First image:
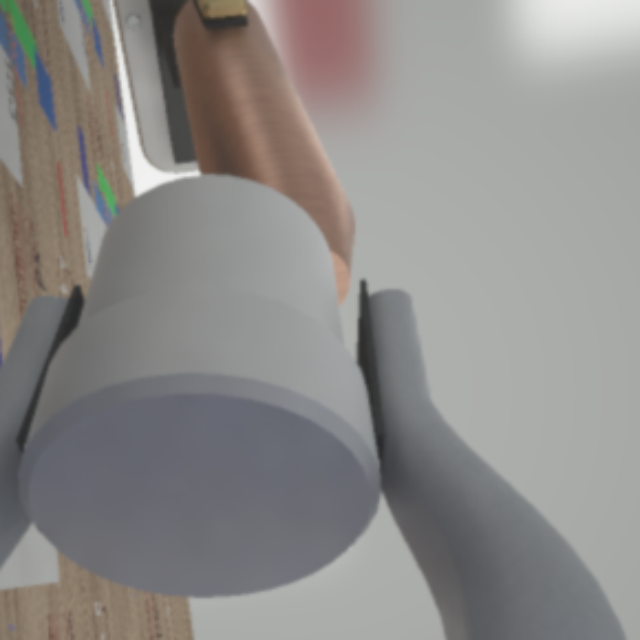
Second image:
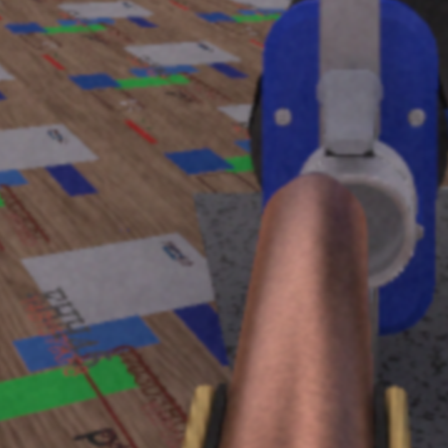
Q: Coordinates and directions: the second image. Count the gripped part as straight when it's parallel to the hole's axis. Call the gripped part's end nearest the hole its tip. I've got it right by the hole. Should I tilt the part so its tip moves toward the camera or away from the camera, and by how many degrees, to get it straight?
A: Tip away from the camera, 8°
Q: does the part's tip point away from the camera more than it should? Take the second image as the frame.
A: no
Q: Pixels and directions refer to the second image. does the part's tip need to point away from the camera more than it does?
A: yes
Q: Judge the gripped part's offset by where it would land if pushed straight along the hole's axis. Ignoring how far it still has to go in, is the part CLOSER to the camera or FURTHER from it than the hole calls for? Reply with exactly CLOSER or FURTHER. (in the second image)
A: CLOSER
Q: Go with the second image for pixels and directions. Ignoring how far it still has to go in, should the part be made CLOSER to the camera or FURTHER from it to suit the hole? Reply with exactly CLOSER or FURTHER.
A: FURTHER
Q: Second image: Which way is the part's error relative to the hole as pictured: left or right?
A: Left
